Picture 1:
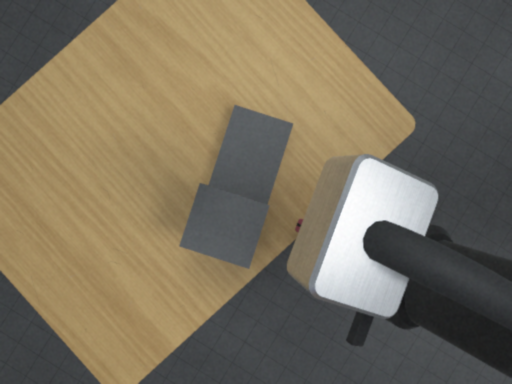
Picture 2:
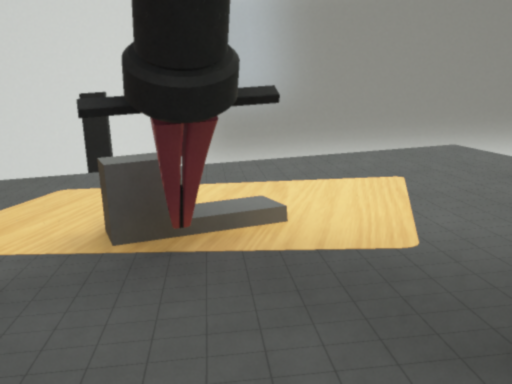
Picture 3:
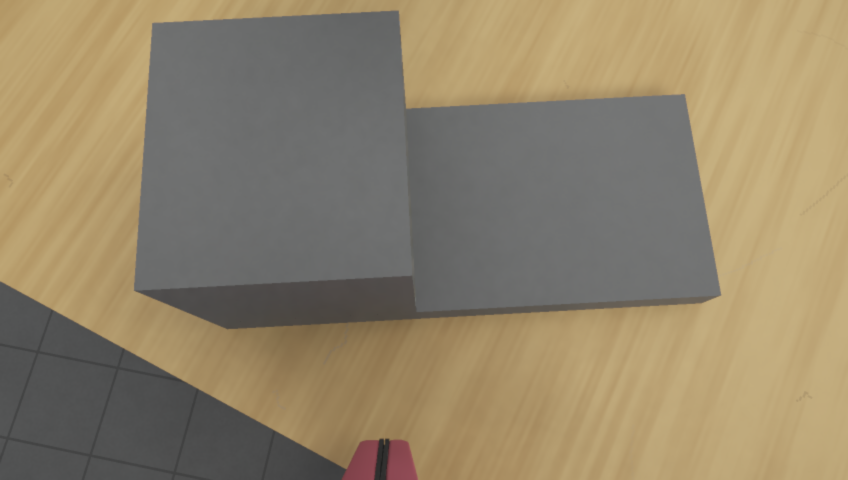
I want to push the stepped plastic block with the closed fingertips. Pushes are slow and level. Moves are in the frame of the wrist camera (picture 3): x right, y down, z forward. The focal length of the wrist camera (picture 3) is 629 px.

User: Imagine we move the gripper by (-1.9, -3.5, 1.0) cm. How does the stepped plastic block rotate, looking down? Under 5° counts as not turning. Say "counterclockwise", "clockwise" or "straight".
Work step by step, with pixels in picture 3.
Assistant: The push goes from (384, 447) to (311, 289).
In picture 3, it goes mostly up.
The center of mass is at (369, 194). Projected to the push's height, it's at (372, 204).
The push's line passes left of the center of mass.
Pushing up, left of the center of mass, turns it clockwise.
Answer: clockwise

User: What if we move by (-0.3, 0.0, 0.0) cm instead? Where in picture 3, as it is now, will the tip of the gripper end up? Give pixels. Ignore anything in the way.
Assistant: (370, 447)

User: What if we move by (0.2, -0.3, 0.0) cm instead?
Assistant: (393, 433)

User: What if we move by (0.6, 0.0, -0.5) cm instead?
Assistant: (411, 454)

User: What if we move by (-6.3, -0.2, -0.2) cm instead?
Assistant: (104, 444)
